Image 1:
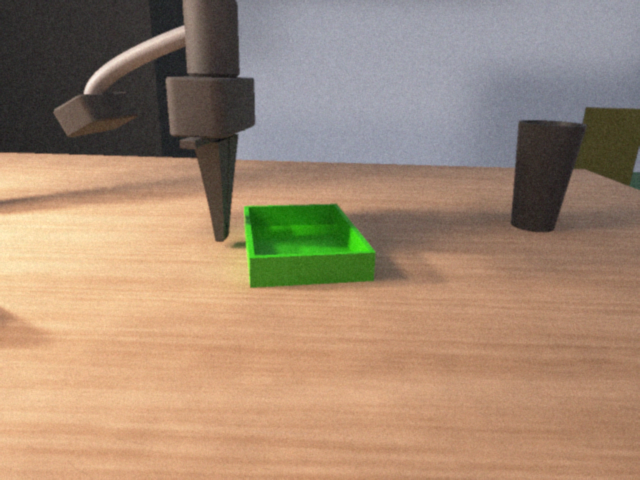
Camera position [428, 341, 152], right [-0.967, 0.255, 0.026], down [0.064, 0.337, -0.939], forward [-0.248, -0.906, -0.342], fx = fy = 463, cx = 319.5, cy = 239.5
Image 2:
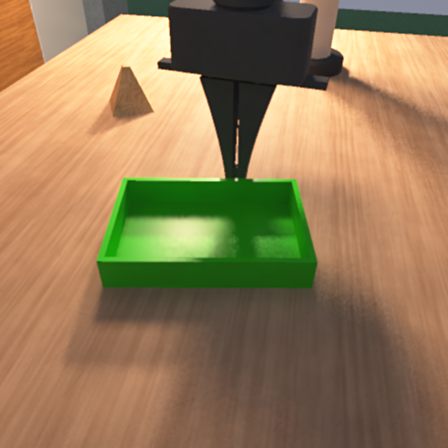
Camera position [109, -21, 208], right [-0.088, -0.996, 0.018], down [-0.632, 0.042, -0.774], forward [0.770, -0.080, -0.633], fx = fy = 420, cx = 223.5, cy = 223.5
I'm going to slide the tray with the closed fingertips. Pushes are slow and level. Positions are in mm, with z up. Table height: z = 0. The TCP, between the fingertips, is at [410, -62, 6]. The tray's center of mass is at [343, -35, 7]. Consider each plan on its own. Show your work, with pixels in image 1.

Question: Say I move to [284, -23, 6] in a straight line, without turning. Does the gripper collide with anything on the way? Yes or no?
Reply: Path of the gripper's tip: [222, 239] to [368, 244]
Height above the table: 6 mm to 6 mm
After 15 mm, a finger hits the tray at [245, 219].
Answer: Yes

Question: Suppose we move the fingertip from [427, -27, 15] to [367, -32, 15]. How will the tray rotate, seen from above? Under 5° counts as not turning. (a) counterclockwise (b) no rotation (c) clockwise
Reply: Center of mass: [300, 243]
Path: [203, 245] to [274, 238]
The line of the push goes through the center of mass.
That leaves almost no lever to turn it.
Answer: b

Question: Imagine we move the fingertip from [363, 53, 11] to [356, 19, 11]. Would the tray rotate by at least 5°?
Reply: Center of mass: [300, 243]
Path: [300, 282] to [299, 263]
Looking along the push, its line passes 1 mm left of the center of mass.
That leaves almost no lever to turn it.
Answer: No

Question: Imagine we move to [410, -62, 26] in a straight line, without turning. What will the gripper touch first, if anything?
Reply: Path of the gripper's tip: [222, 239] to [221, 218]
Height above the table: 6 mm to 26 mm
Nothing is in the way.
Answer: Nothing
